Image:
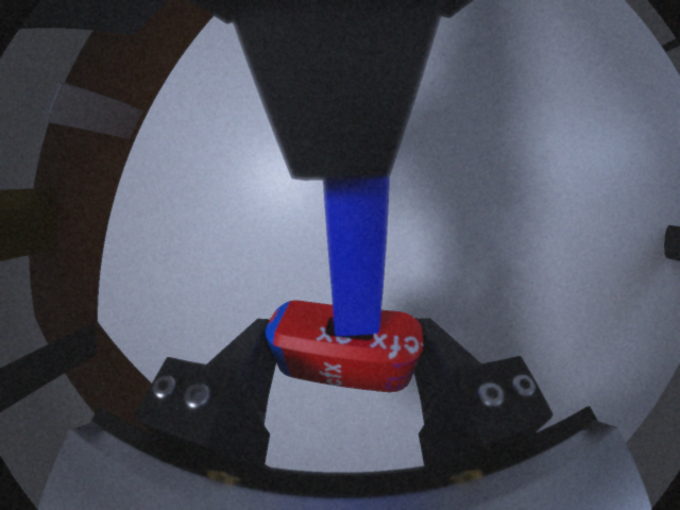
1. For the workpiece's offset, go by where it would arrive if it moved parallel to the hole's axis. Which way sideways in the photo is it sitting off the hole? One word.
right
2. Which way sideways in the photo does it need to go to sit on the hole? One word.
left
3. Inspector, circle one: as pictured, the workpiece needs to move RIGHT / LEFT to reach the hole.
Left
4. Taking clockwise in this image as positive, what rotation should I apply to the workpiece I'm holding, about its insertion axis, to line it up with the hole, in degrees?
+13°
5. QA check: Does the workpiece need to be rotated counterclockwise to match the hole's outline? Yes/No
No
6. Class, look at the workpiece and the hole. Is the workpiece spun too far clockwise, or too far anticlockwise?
anticlockwise
